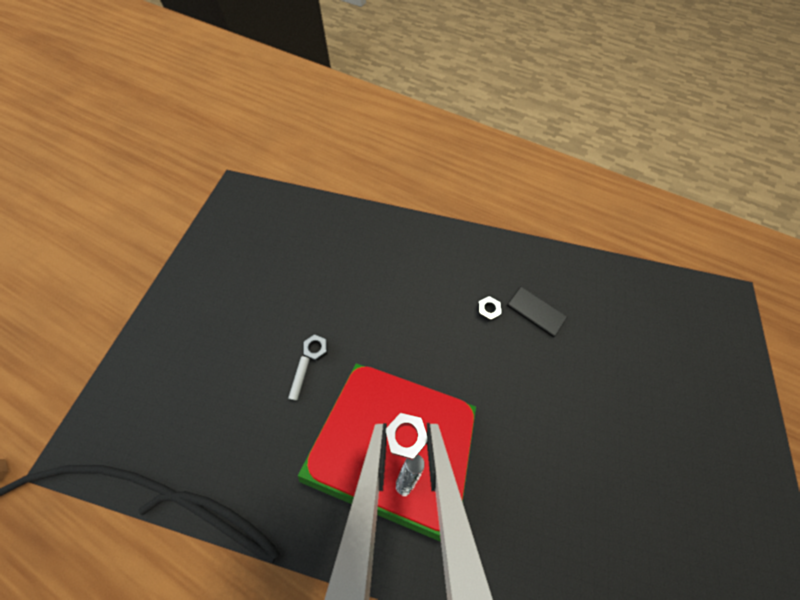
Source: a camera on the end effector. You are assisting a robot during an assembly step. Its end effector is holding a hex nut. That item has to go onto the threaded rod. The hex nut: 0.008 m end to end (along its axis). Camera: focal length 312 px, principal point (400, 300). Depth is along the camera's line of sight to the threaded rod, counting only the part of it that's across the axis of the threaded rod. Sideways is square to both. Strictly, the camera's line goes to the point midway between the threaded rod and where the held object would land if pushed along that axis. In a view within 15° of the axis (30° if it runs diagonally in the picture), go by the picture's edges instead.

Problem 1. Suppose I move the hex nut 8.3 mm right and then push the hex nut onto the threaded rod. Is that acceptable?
Not yet. Tilt the hex nut's back end 3° right and 16° away from the camera, pivoting on its leading end. Then make that move, and push it straight on.
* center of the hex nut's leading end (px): (406, 438)
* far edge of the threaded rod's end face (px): (418, 454)
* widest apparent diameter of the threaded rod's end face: 21 px
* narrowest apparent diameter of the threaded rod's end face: 19 px
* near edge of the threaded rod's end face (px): (411, 472)
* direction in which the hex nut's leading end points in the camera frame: [0.02, 0.54, 0.84]
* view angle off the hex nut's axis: 9°
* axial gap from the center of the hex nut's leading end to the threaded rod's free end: 20.1 mm
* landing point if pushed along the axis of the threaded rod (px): (400, 454)
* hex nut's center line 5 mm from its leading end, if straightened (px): (408, 433)
